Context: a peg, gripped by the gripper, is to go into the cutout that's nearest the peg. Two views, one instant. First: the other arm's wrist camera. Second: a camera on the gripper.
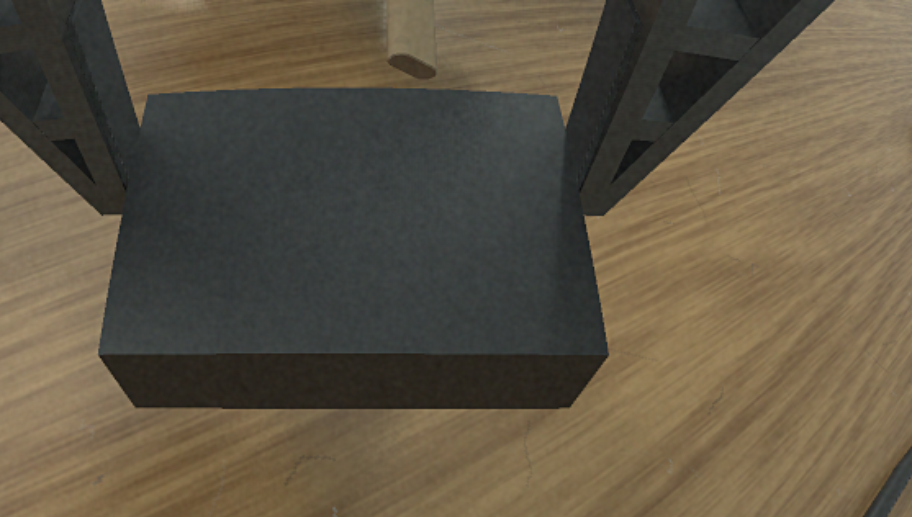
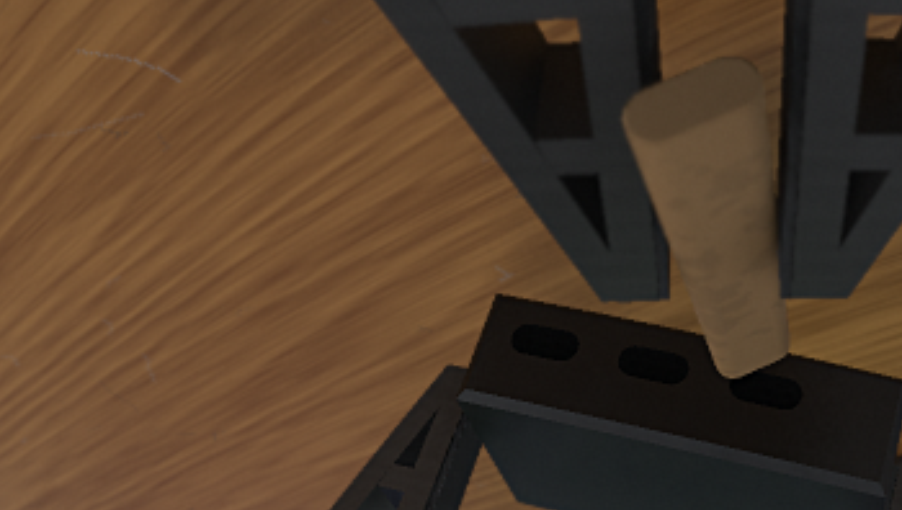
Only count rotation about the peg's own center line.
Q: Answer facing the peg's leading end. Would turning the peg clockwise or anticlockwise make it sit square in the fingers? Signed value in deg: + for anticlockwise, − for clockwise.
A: +23
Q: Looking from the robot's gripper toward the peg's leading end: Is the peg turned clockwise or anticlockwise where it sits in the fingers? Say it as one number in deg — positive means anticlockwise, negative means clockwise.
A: +23
